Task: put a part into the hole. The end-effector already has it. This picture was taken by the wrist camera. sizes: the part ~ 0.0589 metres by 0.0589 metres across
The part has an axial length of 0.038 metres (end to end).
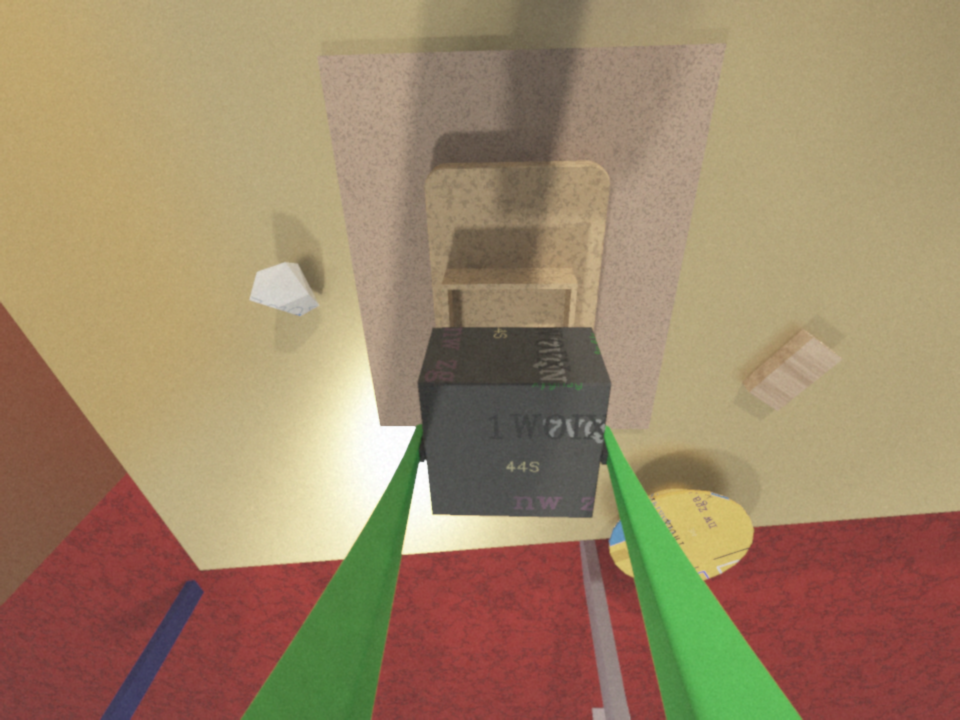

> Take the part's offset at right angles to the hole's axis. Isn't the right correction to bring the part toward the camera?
No
